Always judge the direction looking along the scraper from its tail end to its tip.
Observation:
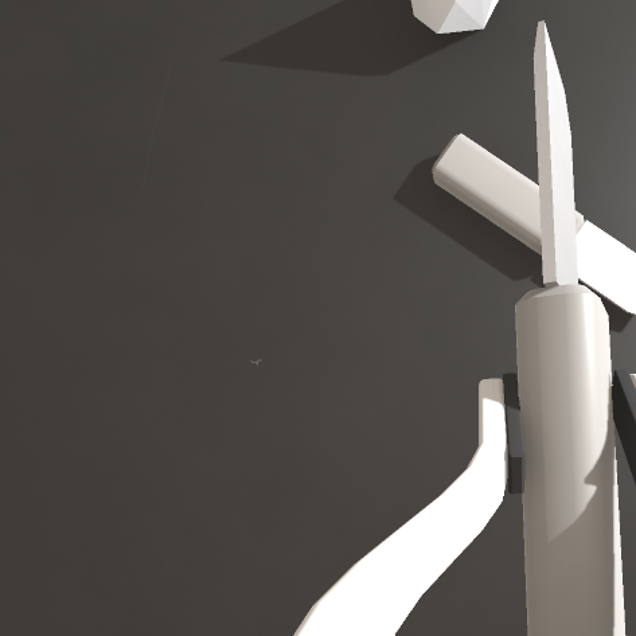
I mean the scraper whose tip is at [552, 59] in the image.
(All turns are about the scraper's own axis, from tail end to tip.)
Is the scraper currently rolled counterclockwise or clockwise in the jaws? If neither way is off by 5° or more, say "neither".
Counterclockwise
